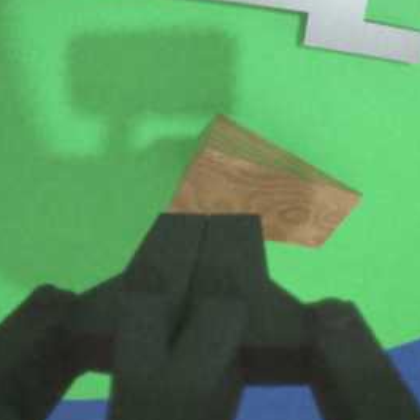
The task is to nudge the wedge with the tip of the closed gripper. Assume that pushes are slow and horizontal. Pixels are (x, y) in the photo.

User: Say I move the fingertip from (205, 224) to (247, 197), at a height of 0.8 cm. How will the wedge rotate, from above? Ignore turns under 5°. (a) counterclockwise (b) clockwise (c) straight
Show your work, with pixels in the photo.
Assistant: In the photo, it goes mostly right.
The center of mass is at (250, 187). Projected to the push's height, it's at (251, 180).
The push's line passes below the center of mass.
Pushing right, below the center of mass, turns it counterclockwise.
Answer: a
